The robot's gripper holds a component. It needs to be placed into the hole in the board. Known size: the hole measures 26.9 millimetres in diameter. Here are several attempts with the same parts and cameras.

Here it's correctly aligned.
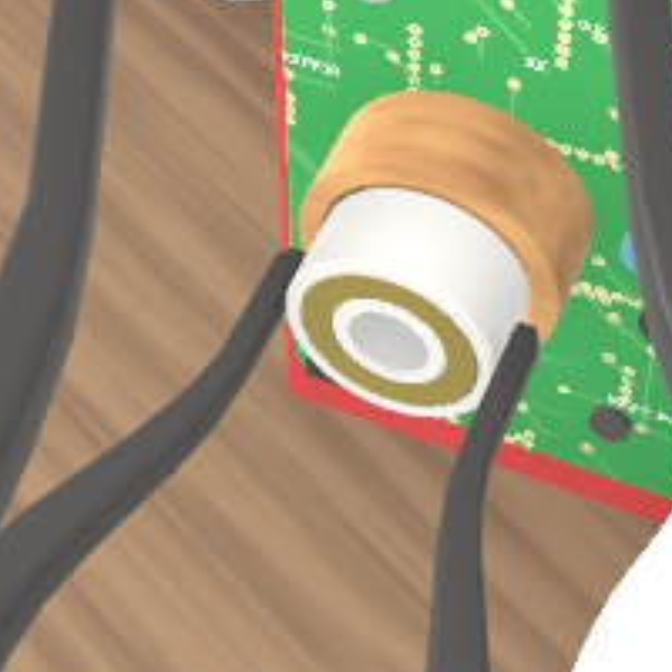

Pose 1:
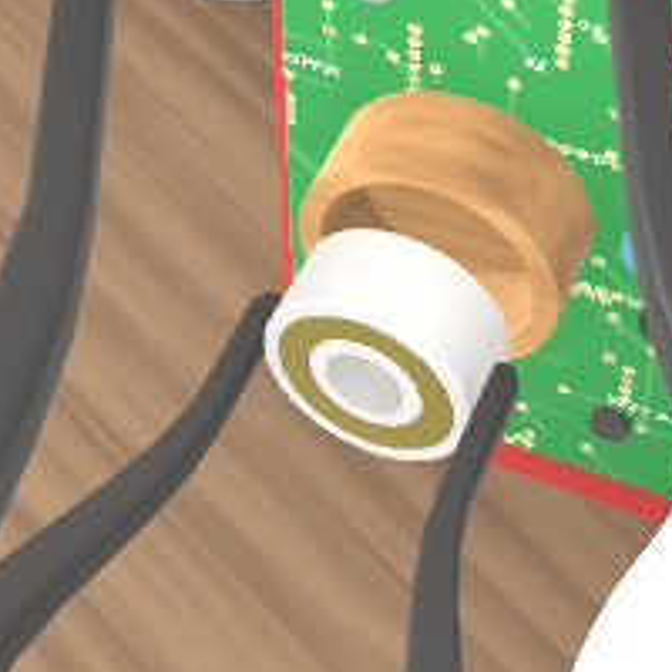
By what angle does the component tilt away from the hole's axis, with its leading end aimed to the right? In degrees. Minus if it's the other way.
2

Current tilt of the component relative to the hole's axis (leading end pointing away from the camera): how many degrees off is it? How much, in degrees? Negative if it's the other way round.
-1

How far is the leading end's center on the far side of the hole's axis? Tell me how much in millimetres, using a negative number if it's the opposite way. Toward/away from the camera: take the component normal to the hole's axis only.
2.1
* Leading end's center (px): (407, 309)

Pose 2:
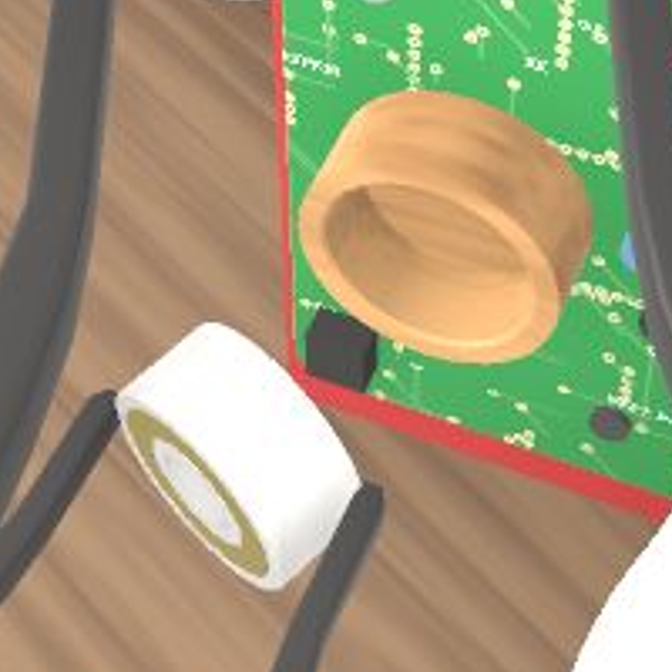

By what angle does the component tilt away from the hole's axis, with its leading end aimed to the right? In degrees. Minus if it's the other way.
20

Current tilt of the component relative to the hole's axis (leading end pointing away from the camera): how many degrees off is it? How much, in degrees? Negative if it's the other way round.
-13

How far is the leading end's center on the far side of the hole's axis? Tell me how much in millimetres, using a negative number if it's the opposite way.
-6.2
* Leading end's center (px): (279, 420)

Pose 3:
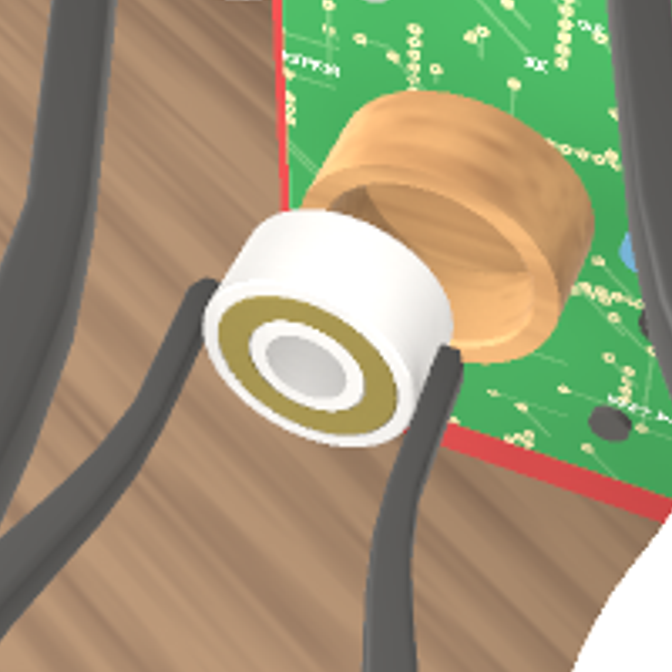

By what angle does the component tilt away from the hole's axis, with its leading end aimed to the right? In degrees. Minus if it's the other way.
1

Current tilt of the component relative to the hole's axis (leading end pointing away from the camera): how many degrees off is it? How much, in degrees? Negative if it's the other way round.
2

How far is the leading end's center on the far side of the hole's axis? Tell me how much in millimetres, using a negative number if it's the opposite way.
-0.3
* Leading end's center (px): (347, 293)
